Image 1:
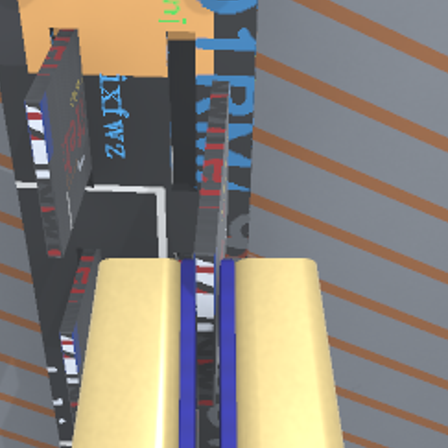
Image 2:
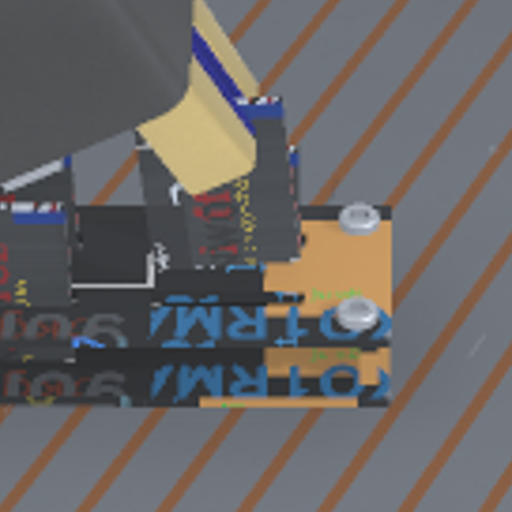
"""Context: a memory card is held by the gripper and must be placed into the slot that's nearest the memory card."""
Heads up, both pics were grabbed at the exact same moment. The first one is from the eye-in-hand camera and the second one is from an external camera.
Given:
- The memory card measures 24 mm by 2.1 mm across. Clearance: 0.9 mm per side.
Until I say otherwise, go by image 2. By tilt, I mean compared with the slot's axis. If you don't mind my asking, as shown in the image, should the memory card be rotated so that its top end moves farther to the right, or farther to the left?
Its top end should move 4.4° farther to the right.
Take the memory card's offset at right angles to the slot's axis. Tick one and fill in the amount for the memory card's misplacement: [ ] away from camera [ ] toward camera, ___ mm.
Toward camera, 6.2 mm
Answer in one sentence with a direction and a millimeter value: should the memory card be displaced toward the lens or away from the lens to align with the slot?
It should be displaced 6.2 mm away from the lens.
